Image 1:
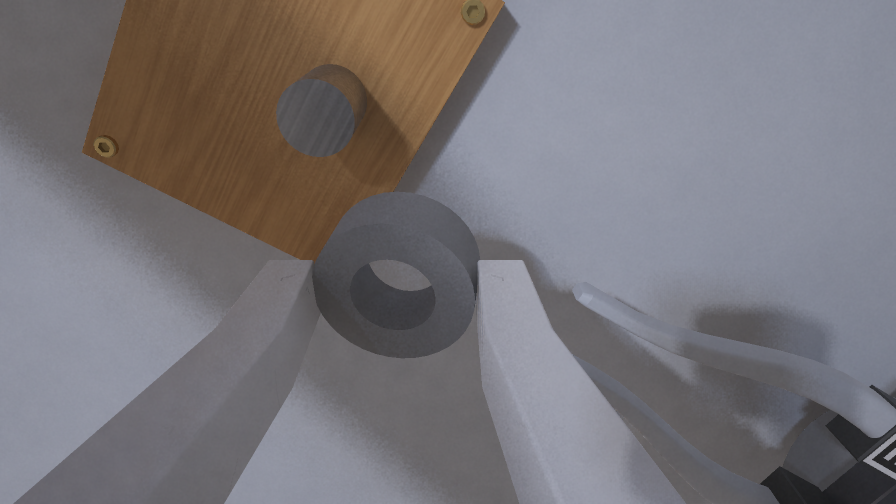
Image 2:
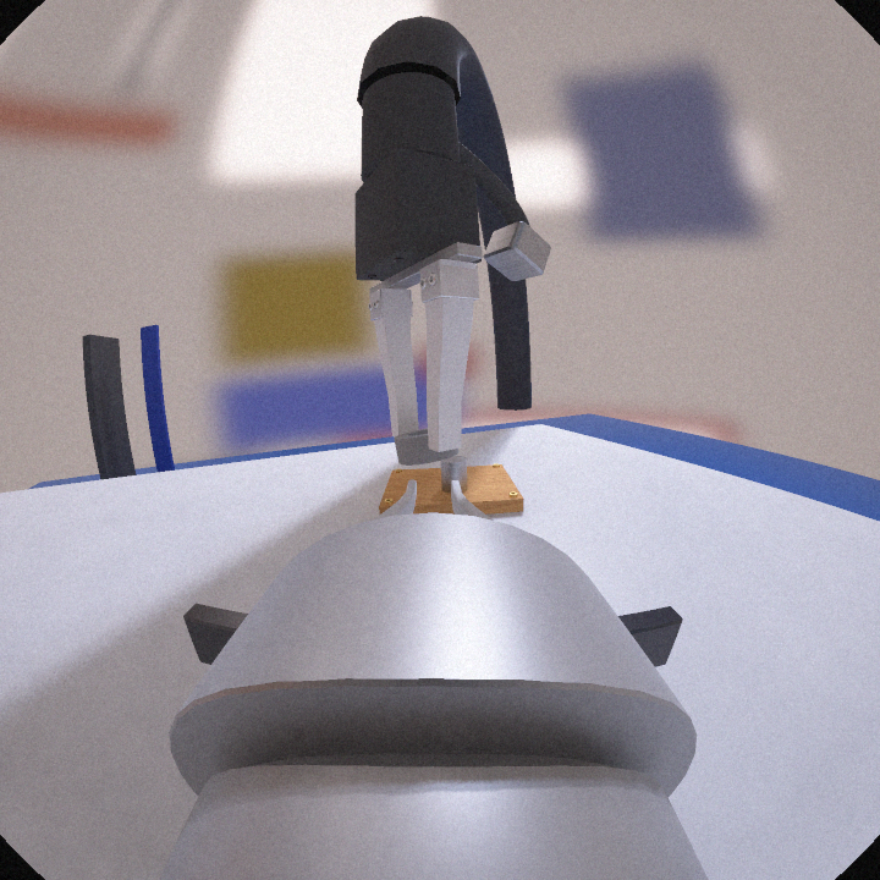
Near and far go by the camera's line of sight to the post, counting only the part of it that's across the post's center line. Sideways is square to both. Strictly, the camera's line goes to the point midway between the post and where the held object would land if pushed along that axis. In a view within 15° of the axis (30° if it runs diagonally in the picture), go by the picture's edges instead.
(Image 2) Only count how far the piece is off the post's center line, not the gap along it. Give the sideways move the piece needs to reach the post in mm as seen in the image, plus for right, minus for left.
+15 mm
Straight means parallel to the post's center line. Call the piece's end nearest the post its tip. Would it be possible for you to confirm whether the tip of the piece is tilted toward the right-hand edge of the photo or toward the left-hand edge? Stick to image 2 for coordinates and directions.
It is tilted toward the right-hand edge.
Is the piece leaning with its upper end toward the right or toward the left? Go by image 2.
Its upper end is leaning toward the left.
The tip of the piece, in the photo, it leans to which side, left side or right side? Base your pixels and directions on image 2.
right
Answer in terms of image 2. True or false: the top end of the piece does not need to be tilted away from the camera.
True
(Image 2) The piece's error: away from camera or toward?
Toward the camera.
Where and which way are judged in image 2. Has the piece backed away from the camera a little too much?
No
